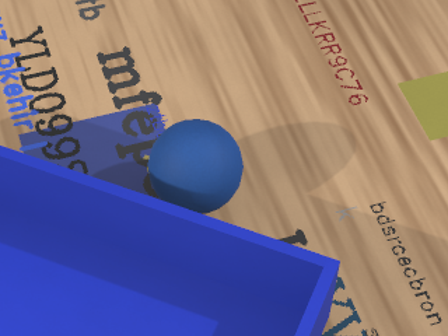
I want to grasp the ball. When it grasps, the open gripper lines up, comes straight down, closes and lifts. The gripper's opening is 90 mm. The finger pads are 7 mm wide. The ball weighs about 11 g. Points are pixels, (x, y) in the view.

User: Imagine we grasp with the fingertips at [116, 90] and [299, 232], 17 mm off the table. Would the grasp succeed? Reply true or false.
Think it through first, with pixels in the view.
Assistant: Way in: clear.
The fingers overlap it by 16 mm from their tips.
Width at the pads: 32 mm
Once gripped, the pads press on it about 10° from head-on.
Weight: about 11 g
Center of mass: [195, 167], 4 mm horizontally from the middle of where it's gripped
The pads can hold that.
Answer: true
